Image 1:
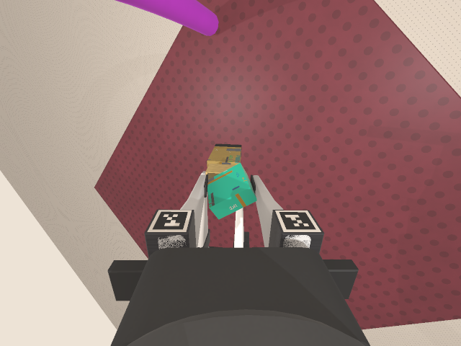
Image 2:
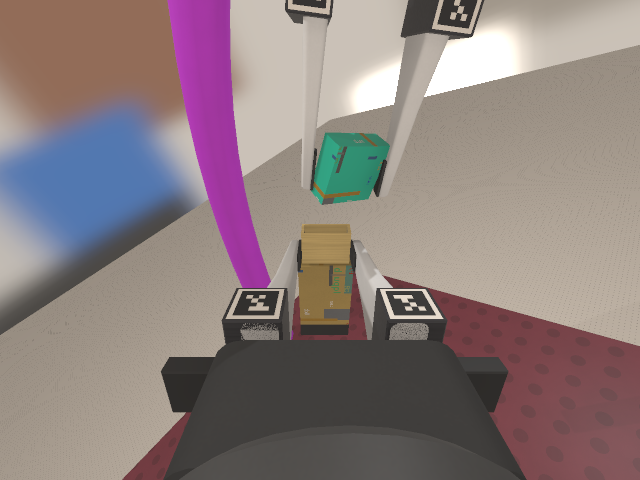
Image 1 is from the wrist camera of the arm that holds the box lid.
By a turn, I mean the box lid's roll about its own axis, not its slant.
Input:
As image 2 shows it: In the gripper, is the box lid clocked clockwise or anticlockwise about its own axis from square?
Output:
Anticlockwise
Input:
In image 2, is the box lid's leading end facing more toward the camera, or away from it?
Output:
Away
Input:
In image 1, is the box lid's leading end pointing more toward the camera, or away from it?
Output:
Away
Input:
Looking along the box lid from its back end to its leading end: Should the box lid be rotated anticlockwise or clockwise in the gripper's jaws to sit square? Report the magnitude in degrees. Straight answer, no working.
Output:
28.6° clockwise
